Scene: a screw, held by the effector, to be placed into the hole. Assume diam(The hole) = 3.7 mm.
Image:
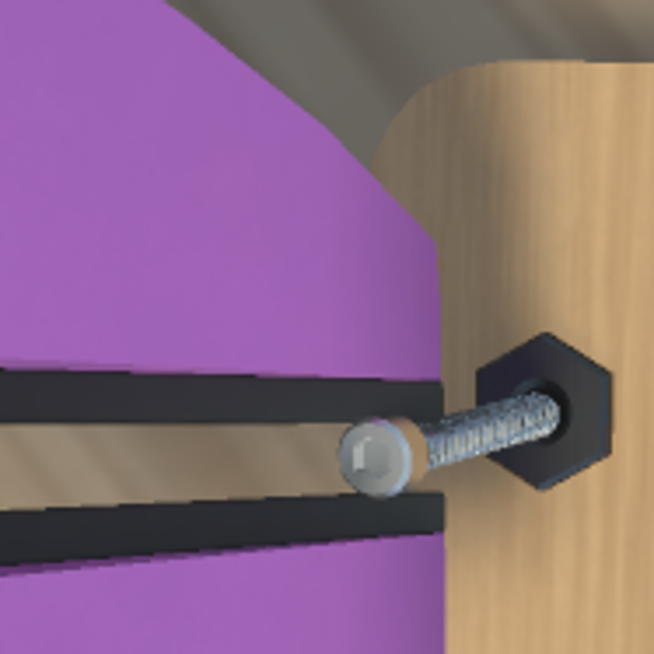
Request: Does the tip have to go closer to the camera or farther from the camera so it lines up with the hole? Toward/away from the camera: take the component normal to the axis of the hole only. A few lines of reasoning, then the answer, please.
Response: Tip at (540, 414), hole at (539, 412)
Gap along the axis ≈ 1.4 mm
Pushed straight in, it lands at (548, 413)
Its miss has a component of 8.9 px closer to the camera
Scale that way ≈ 13.63 px/mm
Offset = 8.9 / 13.63 = 0.7 mm
Answer: farther

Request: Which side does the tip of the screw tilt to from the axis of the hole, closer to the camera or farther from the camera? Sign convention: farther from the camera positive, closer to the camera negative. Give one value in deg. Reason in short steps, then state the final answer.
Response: Tip at (540, 414)
20 mm back along its center line: (378, 457)
If it were straight, that would be at (400, 425)
The difference has a component of 25.9 px farther from the camera
At about 16.56 px/mm, that's 25.9 / 16.56 = 1.6 mm
Its rear end leans asin(1.6 / 20) = 5° that way, so its tip points closer to the camera
Answer: -5

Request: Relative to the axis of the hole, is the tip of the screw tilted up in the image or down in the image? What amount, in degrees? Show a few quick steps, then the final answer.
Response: Tip at (540, 414)
20 mm back along its center line: (378, 457)
If it were straight, that would be at (400, 425)
The difference has a component of 29.7 px down in the image
At about 17.65 px/mm, that's 29.7 / 17.65 = 1.7 mm
Its rear end leans asin(1.7 / 20) = 5° that way, so its tip points up in the image
Answer: up, 5 degrees

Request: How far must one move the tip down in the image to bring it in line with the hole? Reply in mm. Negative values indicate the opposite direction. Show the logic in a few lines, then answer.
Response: Tip at (540, 414), hole at (539, 412)
Gap along the axis ≈ 1.4 mm
Pushed straight in, it lands at (548, 413)
Its miss has a component of 2.3 px down in the image
Scale that way ≈ 14.31 px/mm
Offset = 2.3 / 14.31 = 0.2 mm
Answer: -0.2

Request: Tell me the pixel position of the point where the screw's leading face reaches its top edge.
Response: (537, 393)

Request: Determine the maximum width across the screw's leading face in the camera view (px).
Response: 43 px

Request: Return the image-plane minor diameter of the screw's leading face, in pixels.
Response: 39 px

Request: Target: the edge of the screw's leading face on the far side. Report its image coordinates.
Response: (520, 415)

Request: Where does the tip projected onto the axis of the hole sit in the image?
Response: (530, 412)
